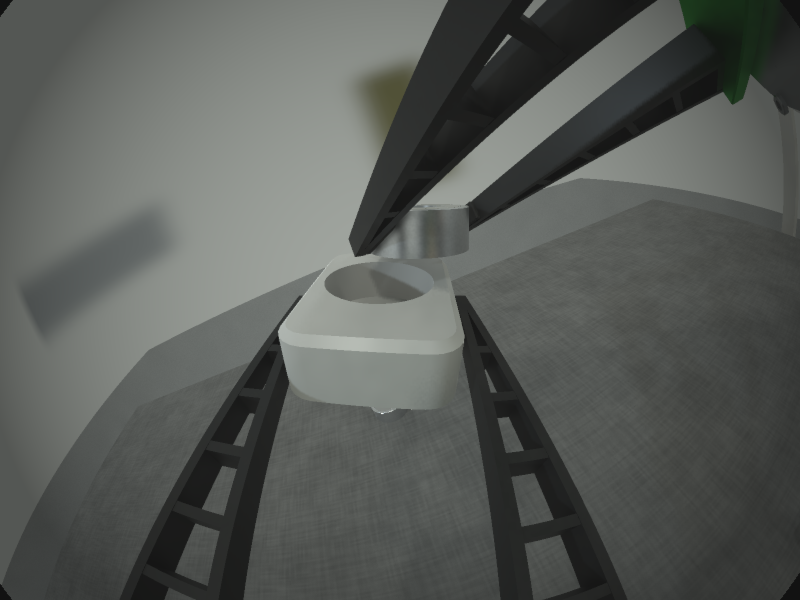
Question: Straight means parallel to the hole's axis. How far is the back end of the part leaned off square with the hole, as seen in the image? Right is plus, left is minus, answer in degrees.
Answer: -4°
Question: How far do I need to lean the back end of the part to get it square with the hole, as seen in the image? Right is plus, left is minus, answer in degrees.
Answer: 4°
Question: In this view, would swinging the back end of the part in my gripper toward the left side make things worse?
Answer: Yes
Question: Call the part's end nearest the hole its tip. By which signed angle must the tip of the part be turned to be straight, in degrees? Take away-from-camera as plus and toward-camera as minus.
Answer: +5°
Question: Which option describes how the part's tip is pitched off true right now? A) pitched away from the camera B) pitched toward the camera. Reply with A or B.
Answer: B
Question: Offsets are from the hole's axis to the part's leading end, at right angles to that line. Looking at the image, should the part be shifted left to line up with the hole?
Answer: Yes
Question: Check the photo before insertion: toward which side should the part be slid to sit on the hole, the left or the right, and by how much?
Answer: The left, 13.8 mm
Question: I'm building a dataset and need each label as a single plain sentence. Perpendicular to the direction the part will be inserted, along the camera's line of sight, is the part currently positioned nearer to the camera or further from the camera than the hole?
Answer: It is positioned further from the camera.
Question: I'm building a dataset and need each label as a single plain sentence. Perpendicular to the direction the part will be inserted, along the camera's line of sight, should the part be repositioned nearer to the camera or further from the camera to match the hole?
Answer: It should be repositioned nearer to the camera.
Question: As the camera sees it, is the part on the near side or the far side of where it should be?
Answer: the far side
